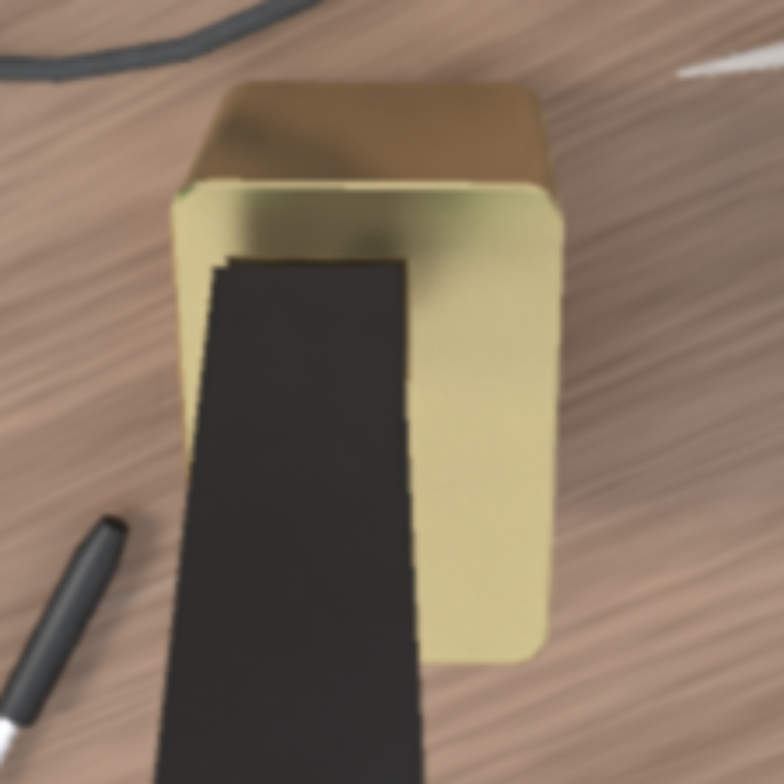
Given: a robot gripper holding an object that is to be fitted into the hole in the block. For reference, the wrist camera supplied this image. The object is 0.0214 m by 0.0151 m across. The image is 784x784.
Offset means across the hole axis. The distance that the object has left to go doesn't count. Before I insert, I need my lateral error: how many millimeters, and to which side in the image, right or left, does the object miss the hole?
1.0 mm, left

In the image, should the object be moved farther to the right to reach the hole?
Yes

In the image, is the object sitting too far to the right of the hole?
No

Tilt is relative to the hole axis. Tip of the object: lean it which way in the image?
Right

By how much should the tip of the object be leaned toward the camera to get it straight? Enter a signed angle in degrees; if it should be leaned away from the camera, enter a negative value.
-9.0°

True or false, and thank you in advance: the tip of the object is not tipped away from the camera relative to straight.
True

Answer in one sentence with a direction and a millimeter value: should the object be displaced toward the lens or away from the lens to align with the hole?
It should be displaced 3.8 mm away from the lens.

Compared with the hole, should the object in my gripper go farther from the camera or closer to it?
It should go farther from the camera.

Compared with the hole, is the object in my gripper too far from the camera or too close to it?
It's too close to the camera.
